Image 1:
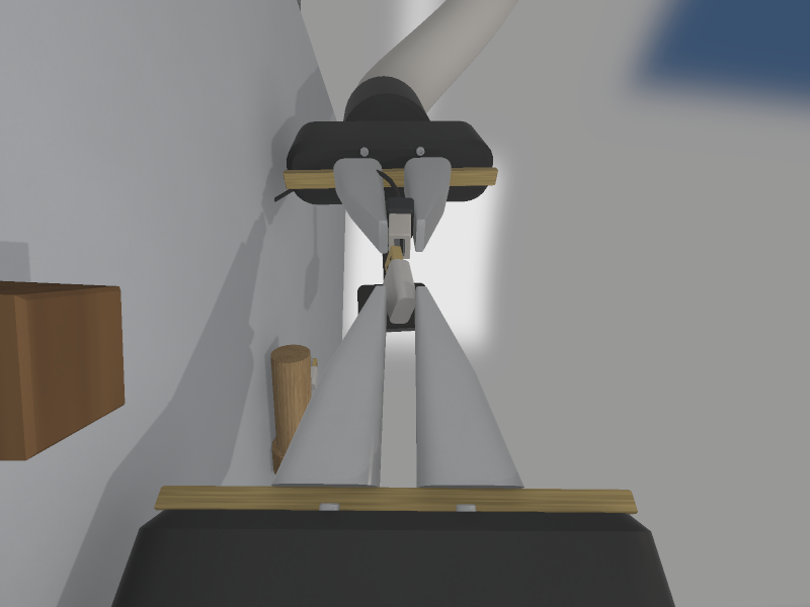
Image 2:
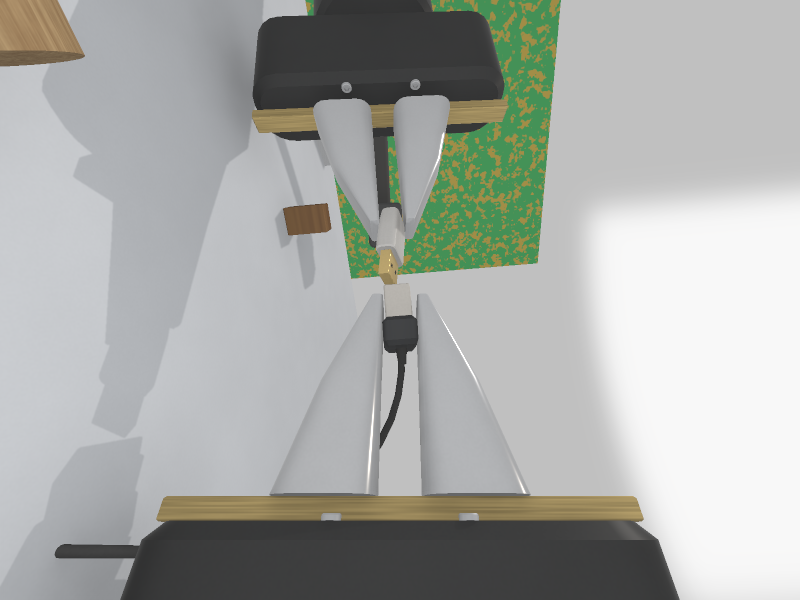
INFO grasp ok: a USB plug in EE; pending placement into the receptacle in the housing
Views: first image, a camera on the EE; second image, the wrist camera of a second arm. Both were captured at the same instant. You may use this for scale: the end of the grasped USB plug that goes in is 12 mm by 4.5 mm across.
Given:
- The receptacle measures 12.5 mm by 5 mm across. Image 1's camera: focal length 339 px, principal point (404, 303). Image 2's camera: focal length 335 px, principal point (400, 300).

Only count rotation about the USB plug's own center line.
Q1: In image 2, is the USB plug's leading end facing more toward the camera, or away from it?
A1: toward
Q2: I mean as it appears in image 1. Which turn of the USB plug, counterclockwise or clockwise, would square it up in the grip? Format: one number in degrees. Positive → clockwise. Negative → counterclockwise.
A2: -16.1
